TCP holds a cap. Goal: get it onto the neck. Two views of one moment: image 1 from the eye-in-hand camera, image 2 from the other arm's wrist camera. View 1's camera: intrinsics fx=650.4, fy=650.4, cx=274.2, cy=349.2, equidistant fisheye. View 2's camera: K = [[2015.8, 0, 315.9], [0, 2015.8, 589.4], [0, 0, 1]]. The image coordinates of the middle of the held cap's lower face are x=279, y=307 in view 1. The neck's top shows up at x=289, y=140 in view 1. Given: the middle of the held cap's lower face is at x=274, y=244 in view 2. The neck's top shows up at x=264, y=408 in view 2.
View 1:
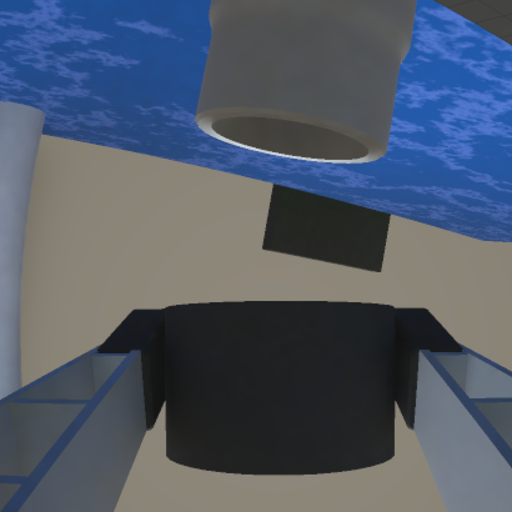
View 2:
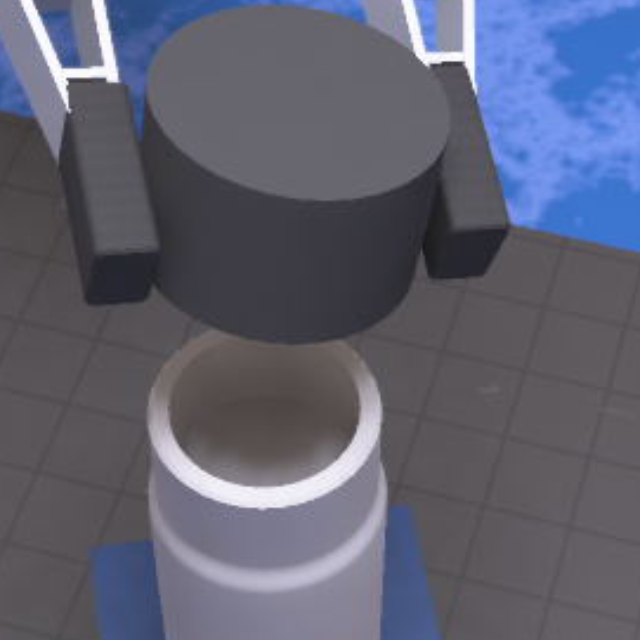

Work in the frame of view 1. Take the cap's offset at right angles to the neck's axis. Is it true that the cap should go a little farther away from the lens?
Yes

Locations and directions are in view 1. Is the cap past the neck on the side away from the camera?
No

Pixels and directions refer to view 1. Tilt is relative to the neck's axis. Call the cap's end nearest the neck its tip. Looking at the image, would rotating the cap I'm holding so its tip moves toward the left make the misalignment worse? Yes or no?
Yes

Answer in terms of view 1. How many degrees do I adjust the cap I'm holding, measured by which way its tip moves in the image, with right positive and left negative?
10°

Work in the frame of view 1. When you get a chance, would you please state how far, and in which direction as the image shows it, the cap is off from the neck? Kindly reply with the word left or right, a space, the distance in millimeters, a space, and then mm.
right 3.6 mm

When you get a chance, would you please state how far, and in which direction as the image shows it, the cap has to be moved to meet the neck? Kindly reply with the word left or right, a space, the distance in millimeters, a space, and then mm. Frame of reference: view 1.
left 3.6 mm

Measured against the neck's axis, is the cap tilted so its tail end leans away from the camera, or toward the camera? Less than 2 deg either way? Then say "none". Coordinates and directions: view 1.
Toward
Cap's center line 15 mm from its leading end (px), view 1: x=280, y=387
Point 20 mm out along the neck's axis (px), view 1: x=272, y=238
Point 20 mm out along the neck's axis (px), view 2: x=261, y=330
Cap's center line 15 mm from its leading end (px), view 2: x=288, y=166
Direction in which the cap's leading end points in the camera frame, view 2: [-0.15, 0.62, 0.77]
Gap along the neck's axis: 33.0 mm
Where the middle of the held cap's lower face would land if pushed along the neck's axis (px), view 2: x=278, y=378
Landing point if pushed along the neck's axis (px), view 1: x=309, y=137

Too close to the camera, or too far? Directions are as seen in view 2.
Too far.

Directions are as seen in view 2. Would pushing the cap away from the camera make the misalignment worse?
Yes

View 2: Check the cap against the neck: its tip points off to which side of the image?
Left

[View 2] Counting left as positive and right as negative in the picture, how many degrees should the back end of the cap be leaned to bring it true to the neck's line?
9°
